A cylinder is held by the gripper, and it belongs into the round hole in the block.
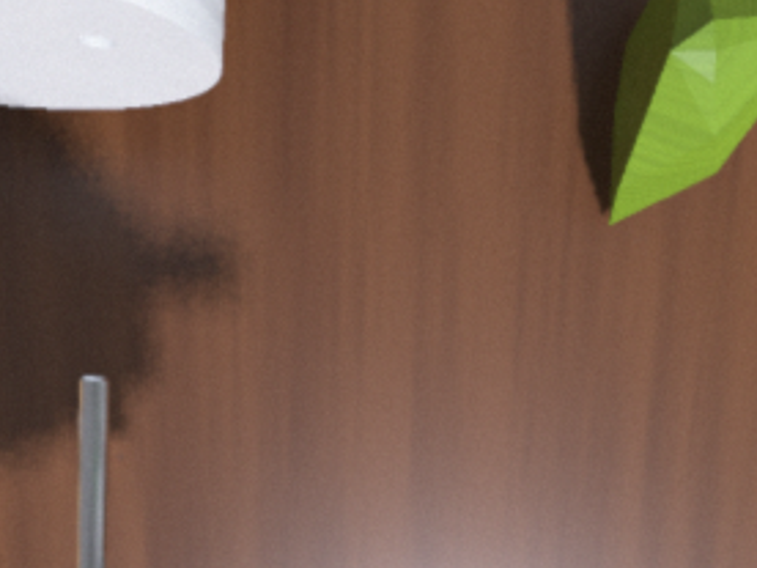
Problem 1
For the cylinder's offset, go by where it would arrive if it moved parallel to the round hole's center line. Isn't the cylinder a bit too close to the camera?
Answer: No

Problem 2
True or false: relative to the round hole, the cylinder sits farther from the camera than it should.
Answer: True

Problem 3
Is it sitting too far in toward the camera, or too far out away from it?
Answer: Too far out away from it
